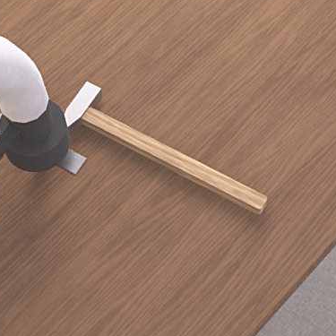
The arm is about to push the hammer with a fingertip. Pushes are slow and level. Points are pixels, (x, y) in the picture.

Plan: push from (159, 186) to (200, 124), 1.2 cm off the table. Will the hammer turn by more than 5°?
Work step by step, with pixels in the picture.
In the picture, it goes mostly up.
The center of mass is at (95, 117).
The push's line passes right of the center of mass.
Pushing up, right of the center of mass, turns it counterclockwise.
Answer: Yes
